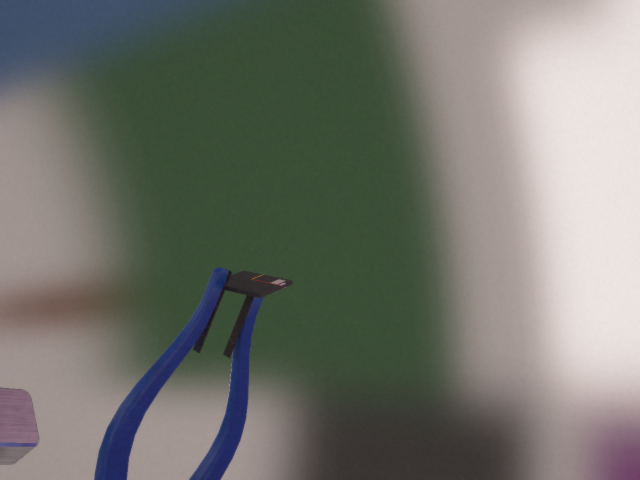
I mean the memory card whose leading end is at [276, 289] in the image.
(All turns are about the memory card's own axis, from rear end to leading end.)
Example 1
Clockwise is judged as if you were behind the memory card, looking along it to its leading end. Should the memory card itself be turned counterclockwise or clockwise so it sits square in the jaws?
Counterclockwise

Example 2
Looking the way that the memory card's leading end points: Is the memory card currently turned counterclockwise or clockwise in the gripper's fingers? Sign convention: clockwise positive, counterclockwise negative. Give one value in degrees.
26

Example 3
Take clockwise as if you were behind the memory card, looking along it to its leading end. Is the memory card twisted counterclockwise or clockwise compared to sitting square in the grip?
Clockwise

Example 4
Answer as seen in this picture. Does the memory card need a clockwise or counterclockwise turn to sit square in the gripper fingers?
Clockwise
